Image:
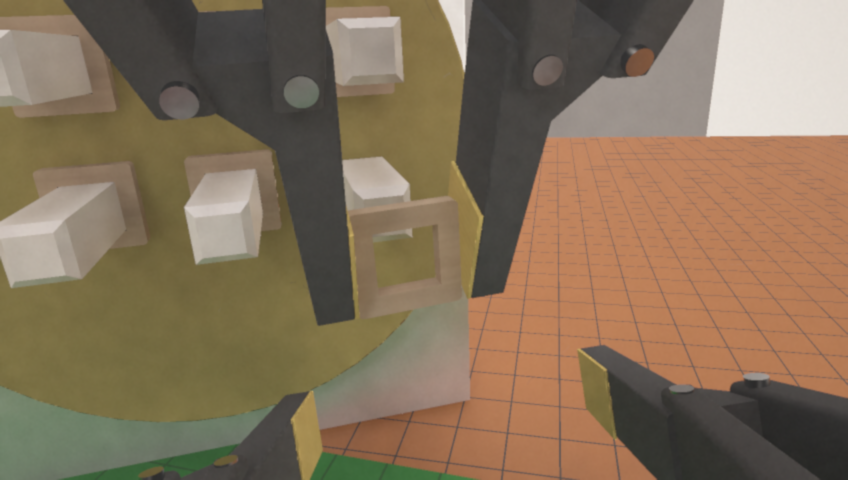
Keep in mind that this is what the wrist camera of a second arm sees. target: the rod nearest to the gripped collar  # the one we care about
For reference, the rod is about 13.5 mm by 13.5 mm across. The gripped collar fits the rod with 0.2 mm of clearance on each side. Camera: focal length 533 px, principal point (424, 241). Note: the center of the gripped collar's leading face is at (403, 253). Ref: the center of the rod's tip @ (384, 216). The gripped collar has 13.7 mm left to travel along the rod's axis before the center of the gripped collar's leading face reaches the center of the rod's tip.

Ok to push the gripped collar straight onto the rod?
Not yet. Swing the gripped collar's rear end 2 degrees left, pivoting on its leading end. Shift the gripped collar 0.14 cm left and 0.46 cm up in the image. Then guide it straight on.
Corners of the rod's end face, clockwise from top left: (363, 199), (403, 195), (405, 233), (366, 238)
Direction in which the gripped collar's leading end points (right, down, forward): [-0.29, -0.32, 0.90]
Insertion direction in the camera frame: [-0.25, -0.32, 0.92]
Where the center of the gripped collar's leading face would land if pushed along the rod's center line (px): (391, 234)
